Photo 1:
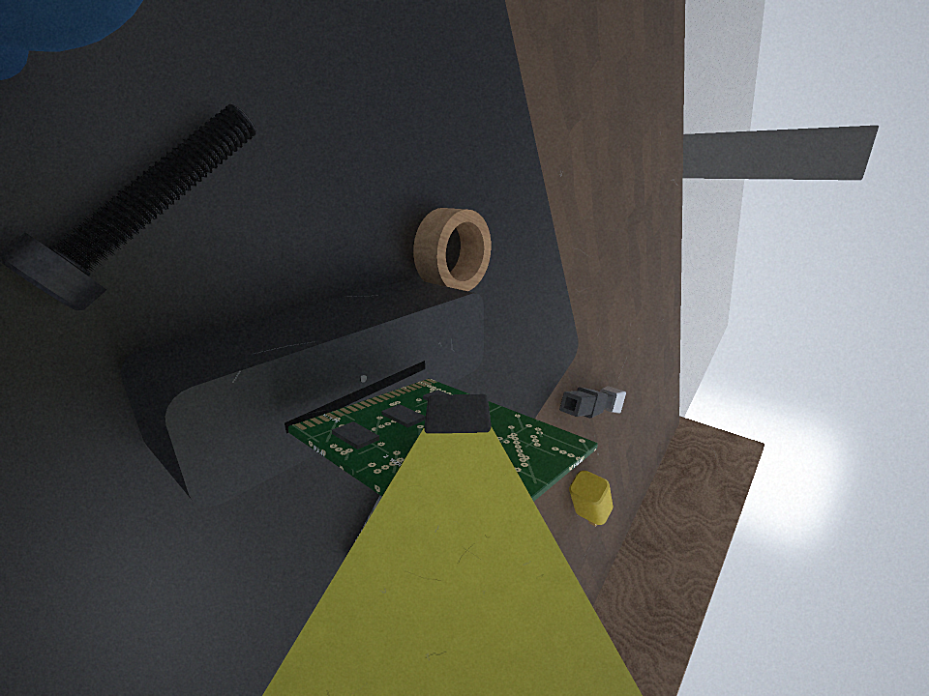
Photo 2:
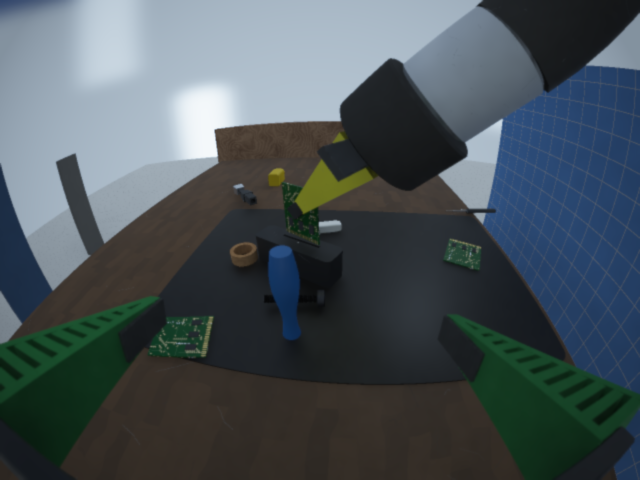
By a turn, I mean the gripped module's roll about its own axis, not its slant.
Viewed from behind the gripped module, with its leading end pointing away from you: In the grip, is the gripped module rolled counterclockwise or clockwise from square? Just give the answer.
clockwise
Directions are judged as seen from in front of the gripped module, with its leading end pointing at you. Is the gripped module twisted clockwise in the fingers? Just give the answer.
no
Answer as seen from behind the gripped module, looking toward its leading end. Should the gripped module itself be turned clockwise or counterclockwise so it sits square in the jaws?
counterclockwise
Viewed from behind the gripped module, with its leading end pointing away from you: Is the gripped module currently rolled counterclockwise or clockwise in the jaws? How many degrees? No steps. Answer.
6° clockwise
